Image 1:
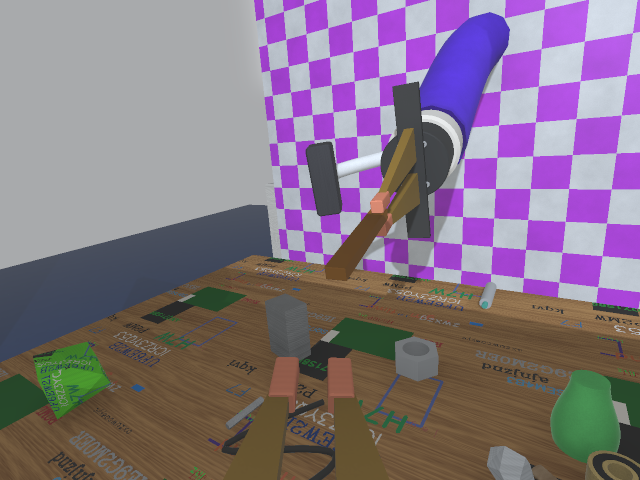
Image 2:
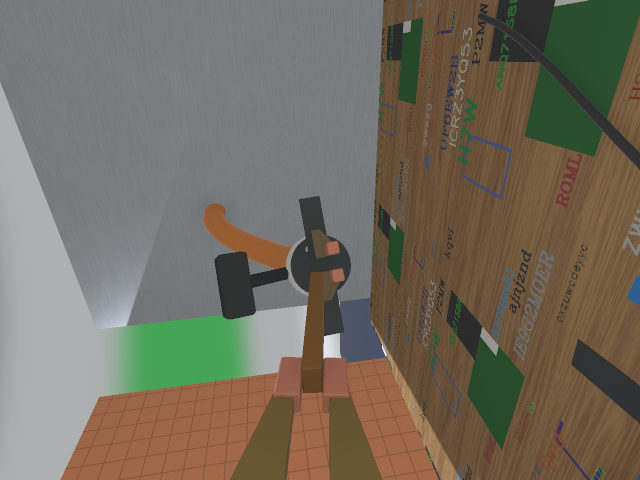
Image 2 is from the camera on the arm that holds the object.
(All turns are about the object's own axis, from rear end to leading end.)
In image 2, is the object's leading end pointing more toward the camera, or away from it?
Away
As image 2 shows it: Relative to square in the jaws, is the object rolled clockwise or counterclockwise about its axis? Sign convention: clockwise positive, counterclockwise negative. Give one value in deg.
-3
